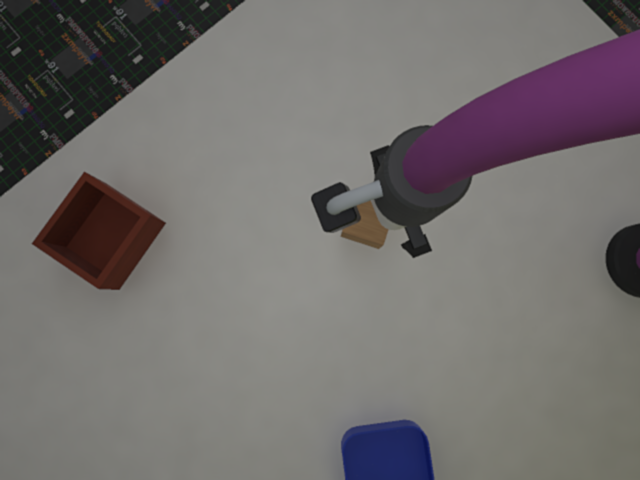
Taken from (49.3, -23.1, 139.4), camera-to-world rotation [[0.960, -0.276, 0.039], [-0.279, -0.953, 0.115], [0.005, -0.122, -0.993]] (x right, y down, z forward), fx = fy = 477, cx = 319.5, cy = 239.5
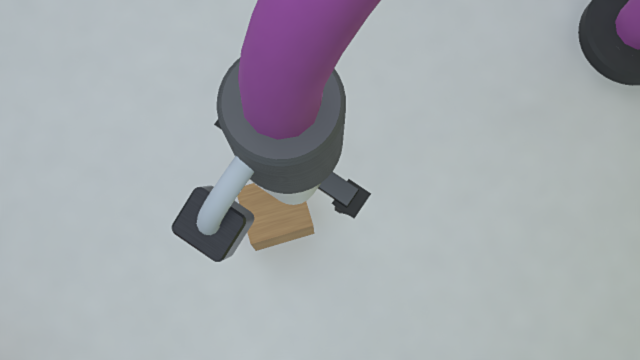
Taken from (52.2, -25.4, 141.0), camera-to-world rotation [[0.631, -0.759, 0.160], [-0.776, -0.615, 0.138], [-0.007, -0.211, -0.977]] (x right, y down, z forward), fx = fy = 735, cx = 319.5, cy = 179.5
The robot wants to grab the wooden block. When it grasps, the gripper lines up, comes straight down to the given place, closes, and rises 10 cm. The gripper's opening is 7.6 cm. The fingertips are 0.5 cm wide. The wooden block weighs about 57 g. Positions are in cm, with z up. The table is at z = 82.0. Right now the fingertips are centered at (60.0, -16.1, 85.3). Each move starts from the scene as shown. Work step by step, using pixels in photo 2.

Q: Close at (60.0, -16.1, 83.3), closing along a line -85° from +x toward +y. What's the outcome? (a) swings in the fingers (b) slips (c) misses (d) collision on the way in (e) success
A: Open fingertips: (258, 159) and (335, 211)
Their height above the table: 1.3 cm
Way in: clear.
The fingers overlap it by 3.0 cm from their tips.
They meet a corner or a slope.
That's too steep for friction to hold.
Answer: b

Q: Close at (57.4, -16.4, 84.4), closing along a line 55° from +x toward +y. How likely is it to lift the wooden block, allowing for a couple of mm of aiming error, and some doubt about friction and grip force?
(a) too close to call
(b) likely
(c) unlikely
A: Open fingertips: (265, 165) and (291, 257)
Their height above the table: 2.4 cm
Way in: clear.
The fingers overlap it by 2.0 cm from their tips.
Width at the pads: 4.4 cm
Once gripped, the pads press on it head-on.
Weight: about 57 g
Center of mass: (275, 211), 0.2 cm horizontally from the middle of where it's gripped
The pads can hold that.
Answer: b

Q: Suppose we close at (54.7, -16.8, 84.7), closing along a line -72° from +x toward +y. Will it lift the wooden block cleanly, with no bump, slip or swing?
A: Open fingertips: (213, 223) and (305, 258)
Their height above the table: 2.7 cm
Way in: clear.
The fingers overlap it by 1.6 cm from their tips.
They meet a corner or a slope.
That's too steep for friction to hold.
Answer: No

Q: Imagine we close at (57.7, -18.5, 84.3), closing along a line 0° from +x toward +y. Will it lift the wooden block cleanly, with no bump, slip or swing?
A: Open fingertips: (270, 263) and (331, 187)
Their height above the table: 2.3 cm
Way in: clear.
The fingers overlap it by 2.1 cm from their tips.
They meet a corner or a slope.
That's too steep for friction to hold.
Answer: No.

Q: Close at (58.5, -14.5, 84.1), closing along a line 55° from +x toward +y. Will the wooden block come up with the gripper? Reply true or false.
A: Open fingertips: (256, 141) and (281, 232)
Their height above the table: 2.1 cm
Way in: a finger hits the wooden block at (283, 228).
Answer: false
